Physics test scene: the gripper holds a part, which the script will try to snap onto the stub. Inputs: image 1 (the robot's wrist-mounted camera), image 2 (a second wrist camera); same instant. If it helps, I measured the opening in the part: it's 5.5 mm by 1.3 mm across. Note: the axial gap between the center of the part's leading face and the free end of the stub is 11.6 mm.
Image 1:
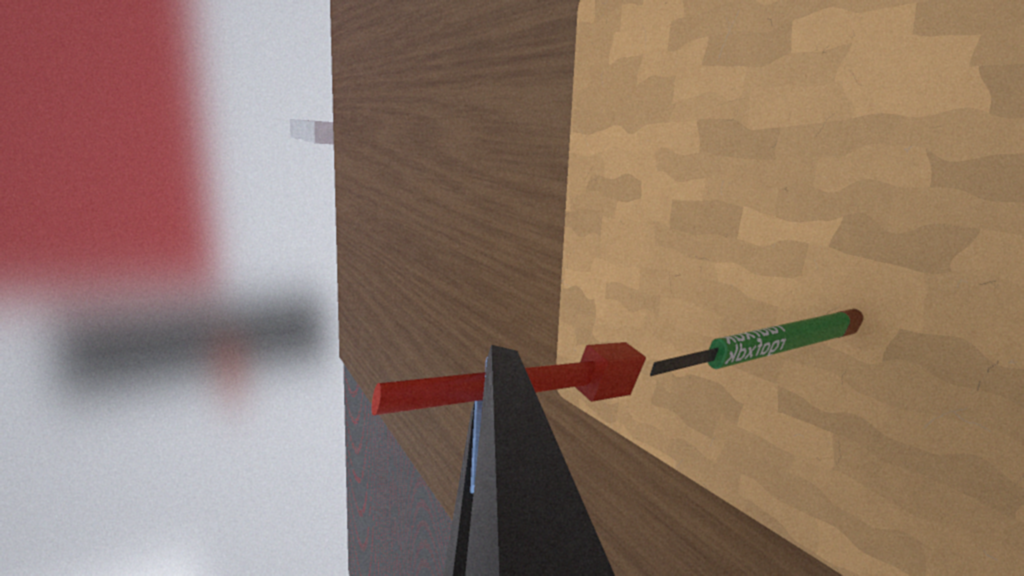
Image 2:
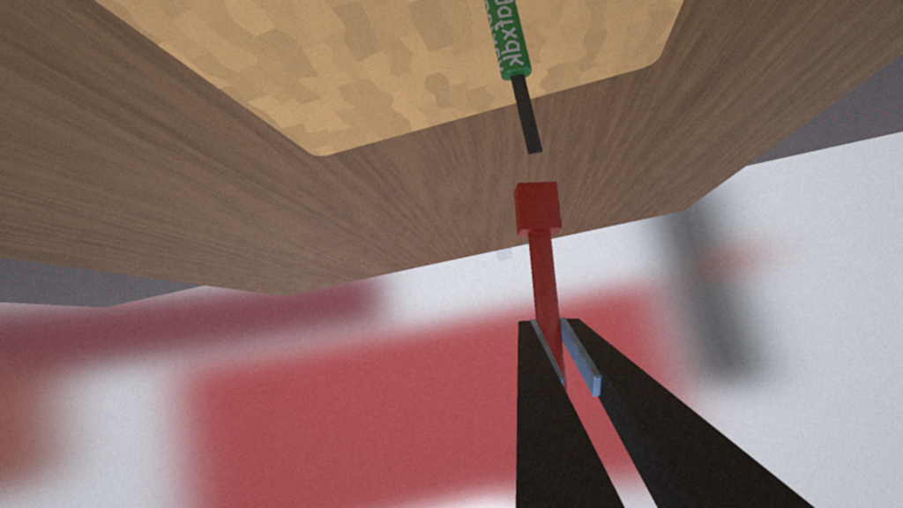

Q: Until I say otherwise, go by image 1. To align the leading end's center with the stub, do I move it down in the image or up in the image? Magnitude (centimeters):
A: Down, 0.18 cm

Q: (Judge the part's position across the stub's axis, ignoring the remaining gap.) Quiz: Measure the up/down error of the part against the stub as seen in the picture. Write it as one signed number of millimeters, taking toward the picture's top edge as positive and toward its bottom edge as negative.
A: +1.8 mm

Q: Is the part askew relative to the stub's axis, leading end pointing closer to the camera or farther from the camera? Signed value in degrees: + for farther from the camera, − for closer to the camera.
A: 7

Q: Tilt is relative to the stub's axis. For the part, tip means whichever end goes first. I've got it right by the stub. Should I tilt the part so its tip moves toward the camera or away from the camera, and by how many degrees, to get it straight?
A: Tip toward the camera, 7°
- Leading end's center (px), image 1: (628, 368)
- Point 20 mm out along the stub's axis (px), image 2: (548, 209)
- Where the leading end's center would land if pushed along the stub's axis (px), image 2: (527, 153)
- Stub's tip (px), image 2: (535, 153)

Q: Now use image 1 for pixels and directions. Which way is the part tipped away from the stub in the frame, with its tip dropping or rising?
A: dropping

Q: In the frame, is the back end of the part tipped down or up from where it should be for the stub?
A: up
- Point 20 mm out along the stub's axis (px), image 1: (601, 381)
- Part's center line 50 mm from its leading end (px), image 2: (550, 341)
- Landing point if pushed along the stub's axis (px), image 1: (657, 361)

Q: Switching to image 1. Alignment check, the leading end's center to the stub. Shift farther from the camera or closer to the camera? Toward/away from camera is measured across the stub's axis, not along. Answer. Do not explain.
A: Farther

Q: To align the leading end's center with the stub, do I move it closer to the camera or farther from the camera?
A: Farther
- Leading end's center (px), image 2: (534, 186)
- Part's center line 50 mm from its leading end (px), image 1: (482, 386)
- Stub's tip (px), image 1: (652, 369)

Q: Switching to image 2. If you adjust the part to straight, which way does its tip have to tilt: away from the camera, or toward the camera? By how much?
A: Toward the camera, 5 degrees

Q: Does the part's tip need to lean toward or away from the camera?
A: It needs to lean toward the camera.
